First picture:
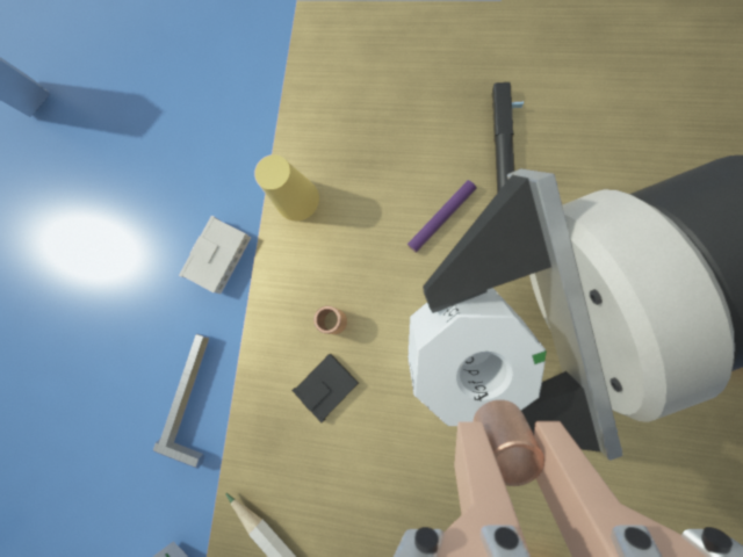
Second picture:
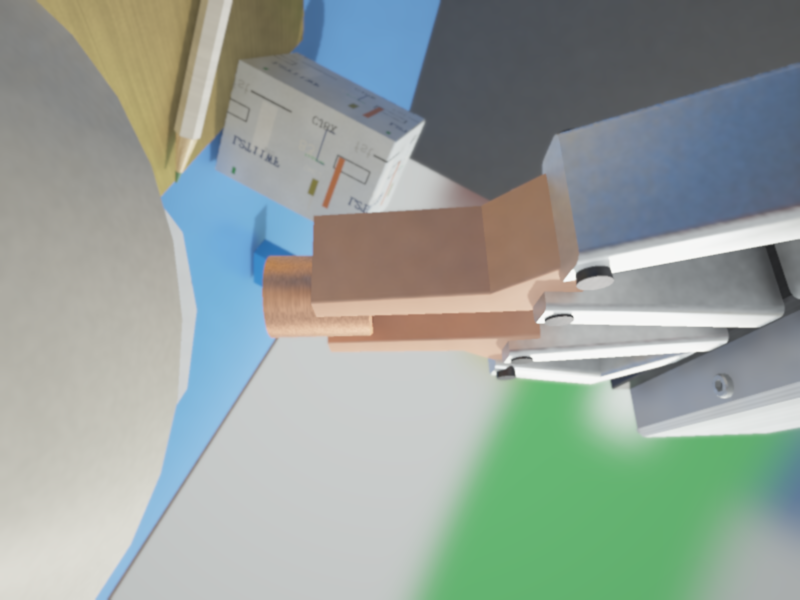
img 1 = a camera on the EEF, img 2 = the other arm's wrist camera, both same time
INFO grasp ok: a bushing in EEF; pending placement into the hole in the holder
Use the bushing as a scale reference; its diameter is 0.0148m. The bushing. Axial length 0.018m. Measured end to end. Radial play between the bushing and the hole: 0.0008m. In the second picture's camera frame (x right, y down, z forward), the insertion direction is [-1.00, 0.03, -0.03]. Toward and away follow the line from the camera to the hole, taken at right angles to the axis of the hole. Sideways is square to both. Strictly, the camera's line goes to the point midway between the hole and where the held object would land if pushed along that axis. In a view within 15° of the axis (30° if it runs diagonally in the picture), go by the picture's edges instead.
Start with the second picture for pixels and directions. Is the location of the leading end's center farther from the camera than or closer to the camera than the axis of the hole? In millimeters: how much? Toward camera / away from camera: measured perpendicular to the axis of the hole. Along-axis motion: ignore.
Farther, 1.7 mm
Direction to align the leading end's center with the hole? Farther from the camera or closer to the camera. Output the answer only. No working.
Closer
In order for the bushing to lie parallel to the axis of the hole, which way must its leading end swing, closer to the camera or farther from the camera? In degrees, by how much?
0°
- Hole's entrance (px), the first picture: (484, 376)
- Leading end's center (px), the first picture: (497, 420)
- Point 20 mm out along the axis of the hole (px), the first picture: (500, 412)
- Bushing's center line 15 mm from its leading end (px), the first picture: (512, 456)
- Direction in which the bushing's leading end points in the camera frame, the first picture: [0.01, -0.33, 0.94]
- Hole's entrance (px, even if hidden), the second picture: (145, 306)
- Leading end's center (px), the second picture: (271, 297)
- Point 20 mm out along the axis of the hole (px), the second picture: (258, 303)
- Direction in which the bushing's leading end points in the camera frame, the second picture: [-1.00, 0.03, -0.03]
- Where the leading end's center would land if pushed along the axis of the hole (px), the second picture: (149, 300)
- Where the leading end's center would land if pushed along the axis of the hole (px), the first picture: (480, 379)
